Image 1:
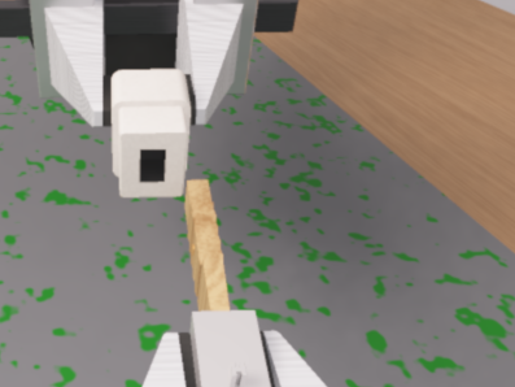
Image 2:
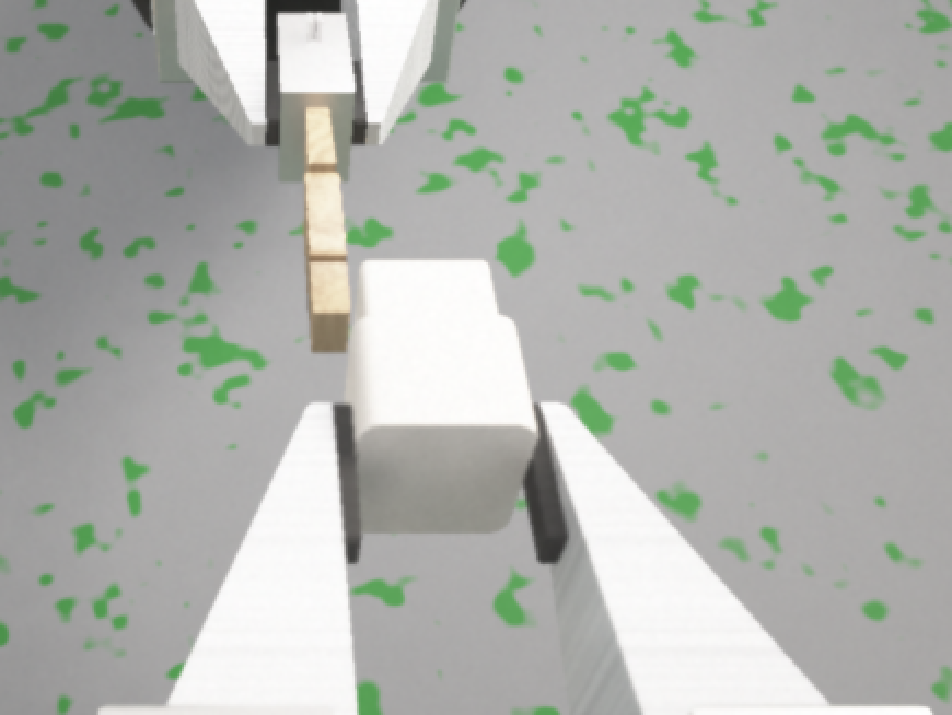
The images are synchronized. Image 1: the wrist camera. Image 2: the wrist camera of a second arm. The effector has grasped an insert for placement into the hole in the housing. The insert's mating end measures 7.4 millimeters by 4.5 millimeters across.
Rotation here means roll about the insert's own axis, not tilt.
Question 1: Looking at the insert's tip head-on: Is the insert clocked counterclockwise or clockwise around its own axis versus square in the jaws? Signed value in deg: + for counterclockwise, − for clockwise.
0
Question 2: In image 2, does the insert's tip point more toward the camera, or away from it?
toward
